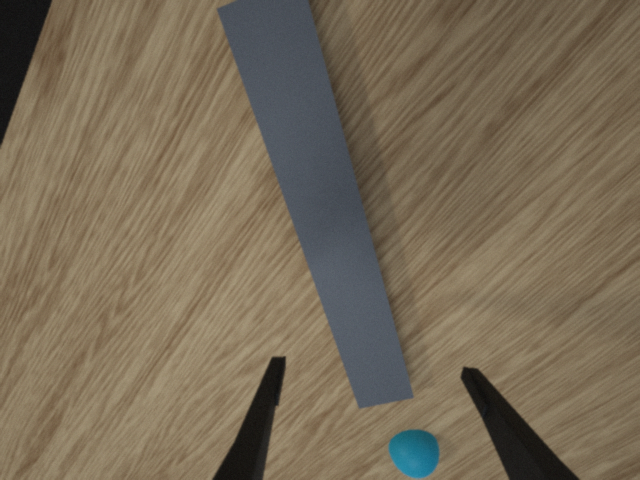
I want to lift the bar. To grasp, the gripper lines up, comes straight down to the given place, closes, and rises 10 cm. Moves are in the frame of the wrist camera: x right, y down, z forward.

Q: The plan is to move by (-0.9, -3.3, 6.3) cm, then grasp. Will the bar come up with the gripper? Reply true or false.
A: true

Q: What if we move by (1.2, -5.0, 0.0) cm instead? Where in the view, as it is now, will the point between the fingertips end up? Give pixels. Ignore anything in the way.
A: (399, 259)

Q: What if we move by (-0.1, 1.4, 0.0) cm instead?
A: (370, 397)

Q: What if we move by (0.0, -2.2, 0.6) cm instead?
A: (370, 315)
